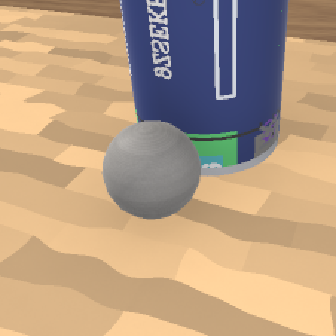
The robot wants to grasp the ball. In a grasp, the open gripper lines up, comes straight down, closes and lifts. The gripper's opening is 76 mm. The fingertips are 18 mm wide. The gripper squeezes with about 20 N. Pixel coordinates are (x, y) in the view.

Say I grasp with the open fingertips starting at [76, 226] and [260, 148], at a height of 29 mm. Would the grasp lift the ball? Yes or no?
No
